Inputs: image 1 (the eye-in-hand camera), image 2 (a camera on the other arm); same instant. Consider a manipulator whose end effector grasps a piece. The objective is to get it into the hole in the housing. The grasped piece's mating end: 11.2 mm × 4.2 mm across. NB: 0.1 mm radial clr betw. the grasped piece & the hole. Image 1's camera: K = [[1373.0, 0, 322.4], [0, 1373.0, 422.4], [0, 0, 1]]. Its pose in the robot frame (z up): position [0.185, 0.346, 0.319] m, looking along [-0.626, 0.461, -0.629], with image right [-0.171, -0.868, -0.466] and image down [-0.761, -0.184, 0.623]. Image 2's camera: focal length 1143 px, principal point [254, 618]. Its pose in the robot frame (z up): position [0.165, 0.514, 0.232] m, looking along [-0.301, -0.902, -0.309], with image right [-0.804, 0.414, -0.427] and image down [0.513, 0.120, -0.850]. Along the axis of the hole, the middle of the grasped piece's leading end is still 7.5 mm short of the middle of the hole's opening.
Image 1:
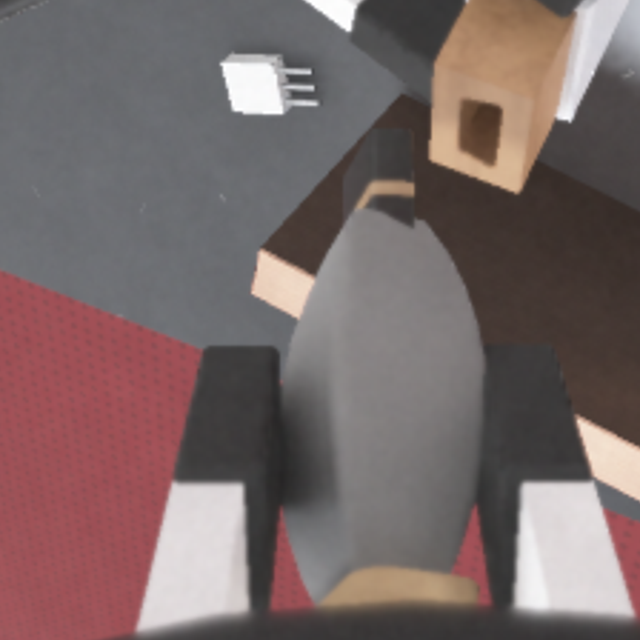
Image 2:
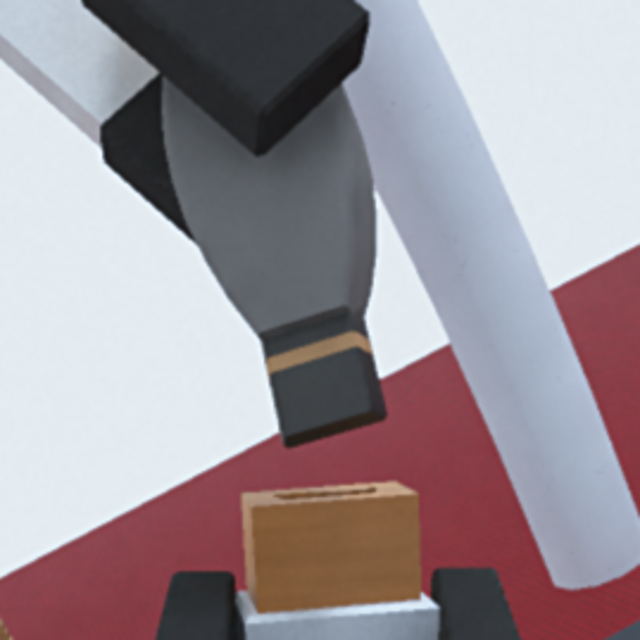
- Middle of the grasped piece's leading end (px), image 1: [375, 157]
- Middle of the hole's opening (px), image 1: [478, 132]
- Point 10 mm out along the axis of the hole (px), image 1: [440, 208]
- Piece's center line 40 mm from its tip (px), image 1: [378, 510]
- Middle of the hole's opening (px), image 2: [326, 493]
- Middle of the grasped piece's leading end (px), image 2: [331, 429]
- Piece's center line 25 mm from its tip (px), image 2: [281, 204]
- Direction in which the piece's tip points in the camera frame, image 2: [0.20, 0.96, -0.19]
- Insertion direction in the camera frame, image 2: [0.06, 0.97, 0.24]
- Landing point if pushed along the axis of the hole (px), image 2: [335, 504]
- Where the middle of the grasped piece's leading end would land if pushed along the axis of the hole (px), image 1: [405, 101]

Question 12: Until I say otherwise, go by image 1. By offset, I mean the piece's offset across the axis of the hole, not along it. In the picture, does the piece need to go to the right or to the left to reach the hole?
It needs to go to the right.

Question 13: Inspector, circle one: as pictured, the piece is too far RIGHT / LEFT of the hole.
Left

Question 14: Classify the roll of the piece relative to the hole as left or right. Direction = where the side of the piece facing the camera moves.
Right

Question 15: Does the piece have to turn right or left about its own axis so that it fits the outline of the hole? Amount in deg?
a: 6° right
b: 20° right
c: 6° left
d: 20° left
d

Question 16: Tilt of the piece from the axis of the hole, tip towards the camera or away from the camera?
Away

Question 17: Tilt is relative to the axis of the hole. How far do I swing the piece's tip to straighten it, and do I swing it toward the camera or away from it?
12°, toward the camera

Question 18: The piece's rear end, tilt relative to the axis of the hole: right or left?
Right

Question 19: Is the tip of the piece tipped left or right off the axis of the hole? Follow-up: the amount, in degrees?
Left, 23°

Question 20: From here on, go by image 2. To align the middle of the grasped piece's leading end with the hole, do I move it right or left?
Left

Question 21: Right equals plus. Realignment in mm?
-0.8 mm

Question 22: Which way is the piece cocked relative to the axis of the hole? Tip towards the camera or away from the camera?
Towards

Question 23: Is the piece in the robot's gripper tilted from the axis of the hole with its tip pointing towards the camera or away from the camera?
Towards

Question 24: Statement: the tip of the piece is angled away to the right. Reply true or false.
true

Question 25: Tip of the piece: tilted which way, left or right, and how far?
10° to the right
